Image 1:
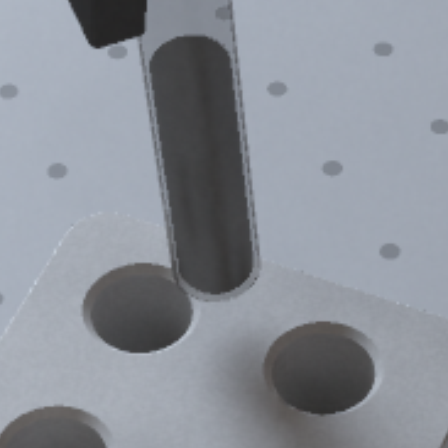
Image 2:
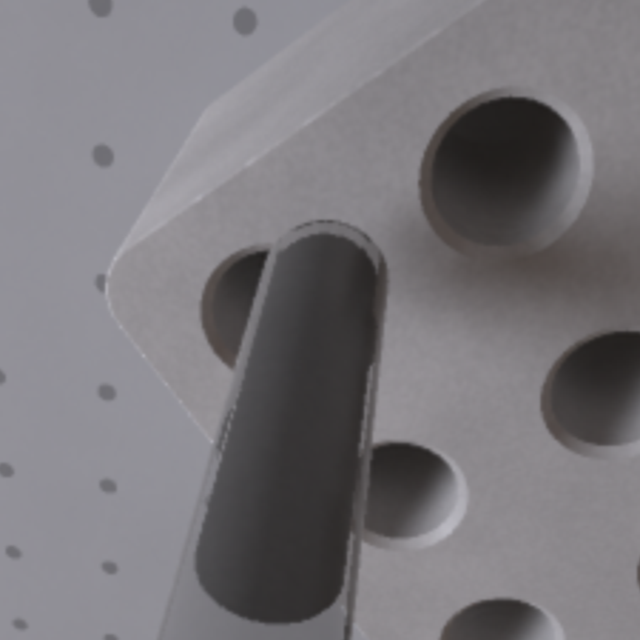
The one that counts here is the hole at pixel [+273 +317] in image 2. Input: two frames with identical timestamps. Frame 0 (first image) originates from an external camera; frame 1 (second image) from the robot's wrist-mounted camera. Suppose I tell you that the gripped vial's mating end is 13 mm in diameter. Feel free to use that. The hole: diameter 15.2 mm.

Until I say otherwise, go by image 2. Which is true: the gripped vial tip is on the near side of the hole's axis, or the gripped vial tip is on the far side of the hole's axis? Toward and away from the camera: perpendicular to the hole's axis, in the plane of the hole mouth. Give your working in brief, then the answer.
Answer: Image 2: leading end at (326, 277), hole at (273, 317)
Image 1: leading end at (216, 270), hole at (141, 308)
Let g be the gap along the axis, d the offset away from image 2's camera, and s the offset to the right in image 2
s ≈ 4.5 mm
In image 2 it looks -5.4 mm out along the axis: 0.44 g + 0.89 d - 0.04 s = -5.4
In image 1 it looks 4.7 mm out along the axis: 0.63 g - 0.19 d - 0.75 s = 4.7
Solving: g = 9.6 mm, d = -10.6 mm
=> Near side
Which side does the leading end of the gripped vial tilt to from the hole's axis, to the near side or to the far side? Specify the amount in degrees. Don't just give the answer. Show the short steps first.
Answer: If it were straight, the gripped vial would be seen about 24° from end-on
It's seen about 27° from end-on
Its back end leans 27 - 24 = 3° to the far side, so its leading end points to the near side
=> Near side, 3°
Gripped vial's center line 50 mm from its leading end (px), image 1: (187, 41)
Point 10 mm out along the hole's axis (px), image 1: (138, 265)
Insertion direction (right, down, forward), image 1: [0.00, 0.63, 0.77]
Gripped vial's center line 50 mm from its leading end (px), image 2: (259, 615)
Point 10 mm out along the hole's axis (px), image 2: (262, 357)
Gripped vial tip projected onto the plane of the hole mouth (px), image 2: (334, 241)
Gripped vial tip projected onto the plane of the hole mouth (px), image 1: (218, 311)
